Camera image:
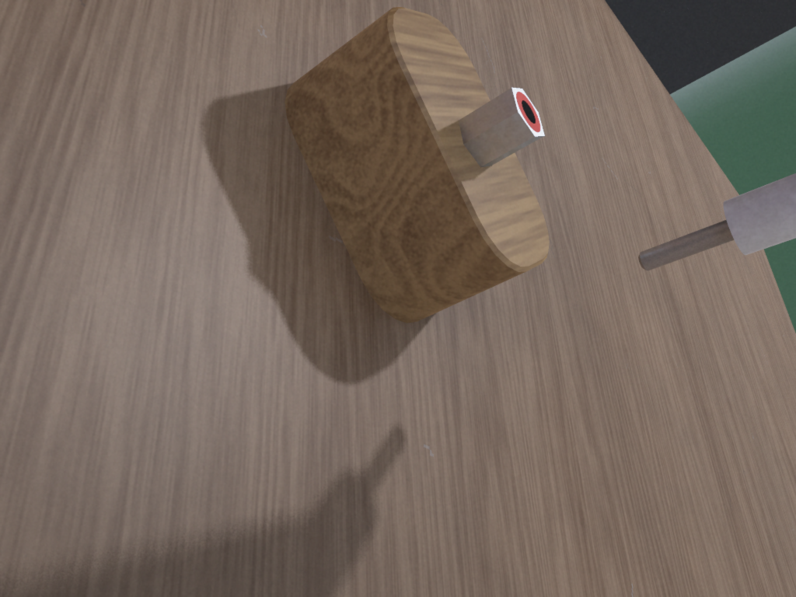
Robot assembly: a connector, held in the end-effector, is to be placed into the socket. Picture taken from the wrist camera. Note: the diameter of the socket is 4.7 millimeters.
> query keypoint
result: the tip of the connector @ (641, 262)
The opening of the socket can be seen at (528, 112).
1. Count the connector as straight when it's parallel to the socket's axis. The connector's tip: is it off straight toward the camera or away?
Away, by 3.3°.
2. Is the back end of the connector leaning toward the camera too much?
Yes
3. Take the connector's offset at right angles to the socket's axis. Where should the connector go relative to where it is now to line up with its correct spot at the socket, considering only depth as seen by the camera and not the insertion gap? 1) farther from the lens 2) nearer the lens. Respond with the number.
2
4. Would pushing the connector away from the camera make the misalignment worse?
Yes
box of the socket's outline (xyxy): [521, 100, 535, 123]
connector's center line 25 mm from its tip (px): (775, 213)
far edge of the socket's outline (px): (532, 111)
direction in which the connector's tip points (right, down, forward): [-0.76, 0.31, 0.57]
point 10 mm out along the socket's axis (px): (578, 82)
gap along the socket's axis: 2.8 mm
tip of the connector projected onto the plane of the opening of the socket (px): (628, 268)
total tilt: 4.2 degrees
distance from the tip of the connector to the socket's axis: 37.5 mm
